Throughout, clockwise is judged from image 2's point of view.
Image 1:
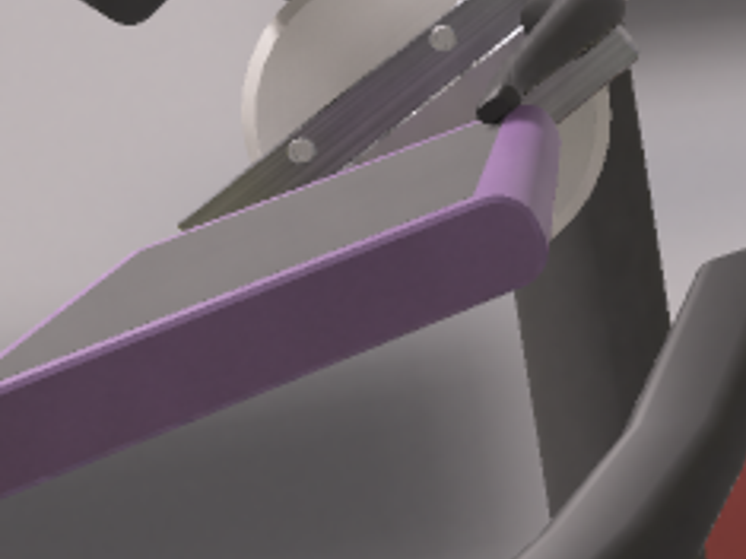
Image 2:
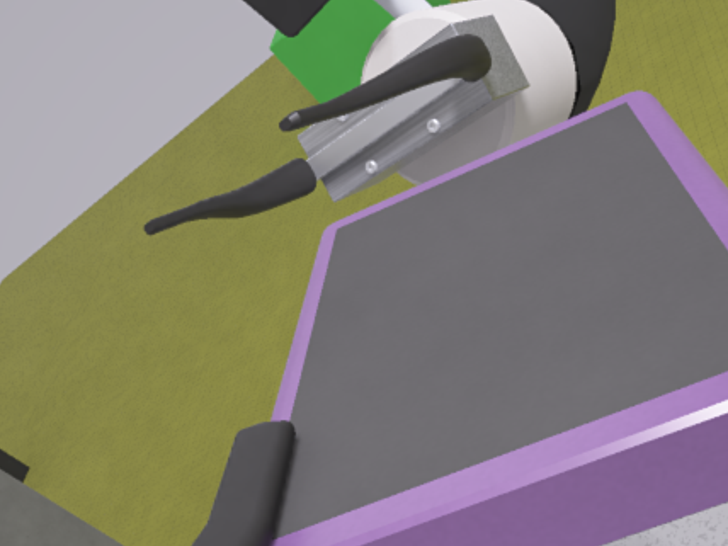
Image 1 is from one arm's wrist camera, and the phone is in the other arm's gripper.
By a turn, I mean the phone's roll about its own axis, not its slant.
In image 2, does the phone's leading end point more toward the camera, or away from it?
Away
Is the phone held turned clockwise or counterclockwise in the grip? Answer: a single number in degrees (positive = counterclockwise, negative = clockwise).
18
